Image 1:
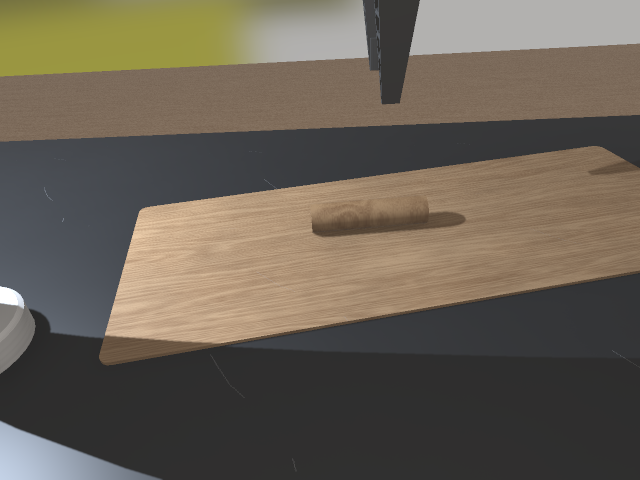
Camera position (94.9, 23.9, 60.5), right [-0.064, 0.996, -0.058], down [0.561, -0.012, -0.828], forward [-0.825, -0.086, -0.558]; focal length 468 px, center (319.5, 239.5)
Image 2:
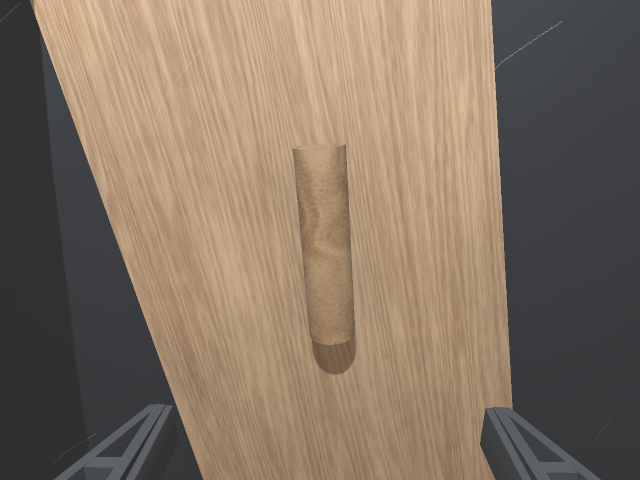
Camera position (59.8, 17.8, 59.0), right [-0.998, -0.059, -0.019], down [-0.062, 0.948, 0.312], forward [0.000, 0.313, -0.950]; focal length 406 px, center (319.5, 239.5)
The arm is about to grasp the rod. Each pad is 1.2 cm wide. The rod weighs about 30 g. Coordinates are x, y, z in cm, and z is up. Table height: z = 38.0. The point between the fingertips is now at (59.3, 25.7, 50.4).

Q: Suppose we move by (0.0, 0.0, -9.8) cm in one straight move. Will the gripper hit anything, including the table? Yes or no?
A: No

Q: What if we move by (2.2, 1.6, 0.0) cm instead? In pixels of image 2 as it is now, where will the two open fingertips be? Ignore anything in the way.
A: (98, 465) and (389, 468)

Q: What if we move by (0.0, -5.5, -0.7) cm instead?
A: (174, 213) and (514, 212)

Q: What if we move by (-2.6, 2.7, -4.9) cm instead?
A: (287, 390) and (489, 392)

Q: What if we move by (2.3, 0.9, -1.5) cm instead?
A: (119, 405) and (382, 408)

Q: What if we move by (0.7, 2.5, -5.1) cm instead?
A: (207, 376) and (406, 378)

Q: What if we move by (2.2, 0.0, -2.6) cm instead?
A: (135, 359) and (383, 361)
